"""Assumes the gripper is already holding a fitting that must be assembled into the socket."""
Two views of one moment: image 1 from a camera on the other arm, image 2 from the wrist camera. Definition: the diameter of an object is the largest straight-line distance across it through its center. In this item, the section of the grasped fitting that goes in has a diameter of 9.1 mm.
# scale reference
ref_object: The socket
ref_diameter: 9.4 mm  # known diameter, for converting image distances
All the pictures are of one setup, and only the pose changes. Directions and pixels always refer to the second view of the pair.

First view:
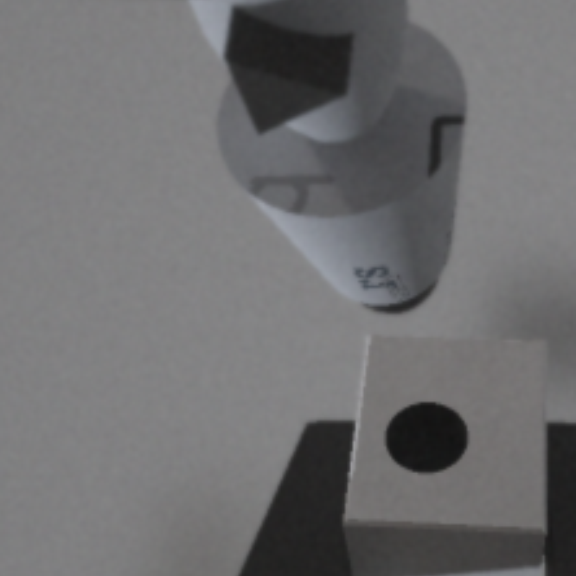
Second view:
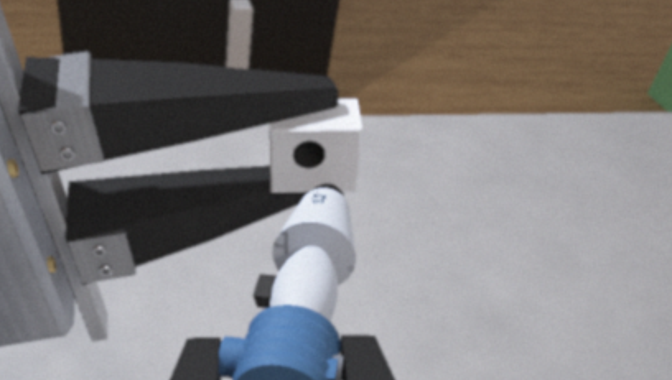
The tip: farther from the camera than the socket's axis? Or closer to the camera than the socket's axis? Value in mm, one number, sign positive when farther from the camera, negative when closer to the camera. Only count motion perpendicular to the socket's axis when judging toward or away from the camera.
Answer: -2.3
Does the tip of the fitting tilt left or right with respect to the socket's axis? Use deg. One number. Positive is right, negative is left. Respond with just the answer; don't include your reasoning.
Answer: 10
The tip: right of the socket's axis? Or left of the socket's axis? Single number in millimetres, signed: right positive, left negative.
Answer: 4.4
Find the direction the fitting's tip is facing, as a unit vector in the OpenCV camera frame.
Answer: [0.18, -0.63, 0.76]

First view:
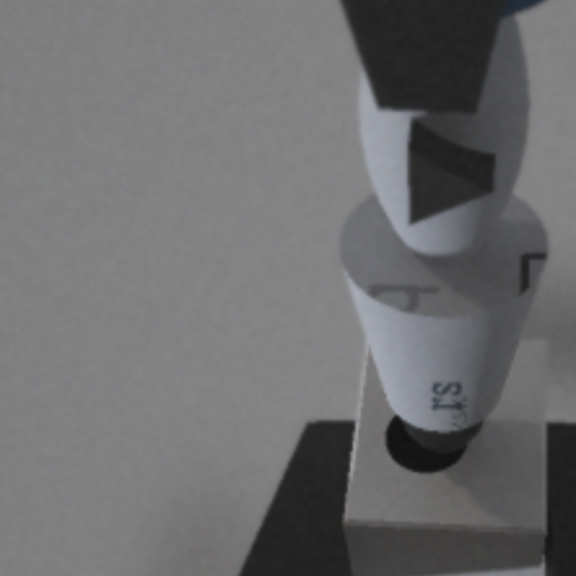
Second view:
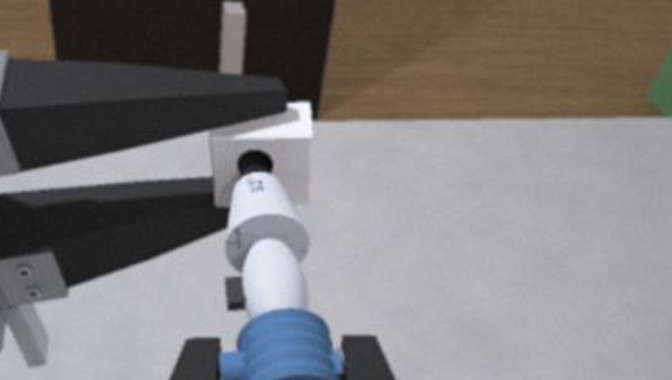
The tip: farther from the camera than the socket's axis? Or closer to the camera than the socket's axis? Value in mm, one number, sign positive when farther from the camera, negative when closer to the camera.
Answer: 1.9
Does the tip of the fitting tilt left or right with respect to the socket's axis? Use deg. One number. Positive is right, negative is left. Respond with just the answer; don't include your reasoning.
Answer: -7
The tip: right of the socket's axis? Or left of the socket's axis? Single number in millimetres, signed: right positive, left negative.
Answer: 0.1
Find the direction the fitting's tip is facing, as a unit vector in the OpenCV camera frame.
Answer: [-0.12, -0.71, 0.70]

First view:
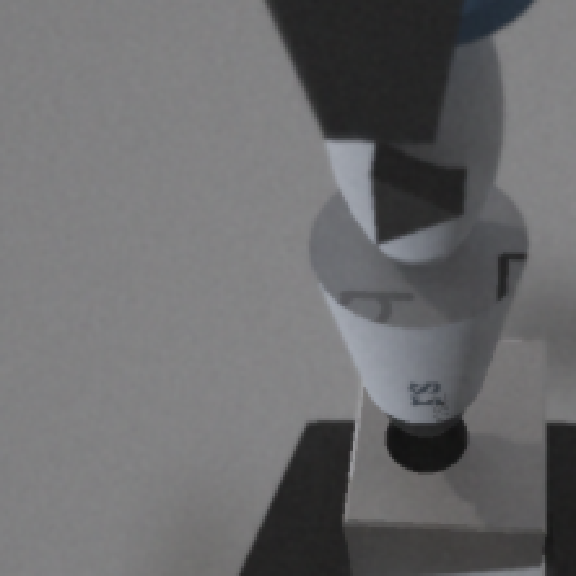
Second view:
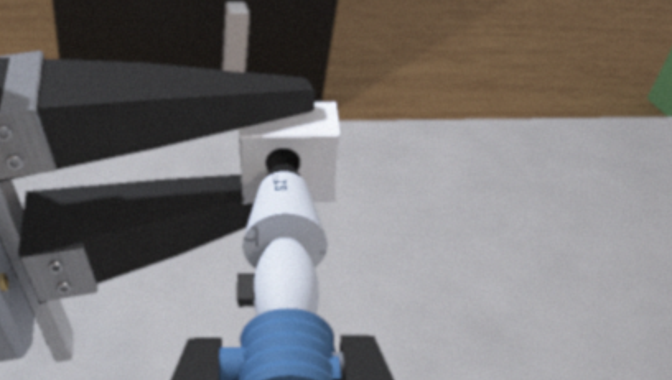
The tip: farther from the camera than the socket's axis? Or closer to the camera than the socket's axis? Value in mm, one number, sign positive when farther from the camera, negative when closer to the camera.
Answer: 0.0
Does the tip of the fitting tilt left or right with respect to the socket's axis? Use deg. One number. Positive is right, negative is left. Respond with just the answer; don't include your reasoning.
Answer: 0
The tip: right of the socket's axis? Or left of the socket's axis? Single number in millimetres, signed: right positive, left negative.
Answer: 0.0
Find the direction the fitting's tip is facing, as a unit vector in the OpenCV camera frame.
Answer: [-0.01, -0.71, 0.70]
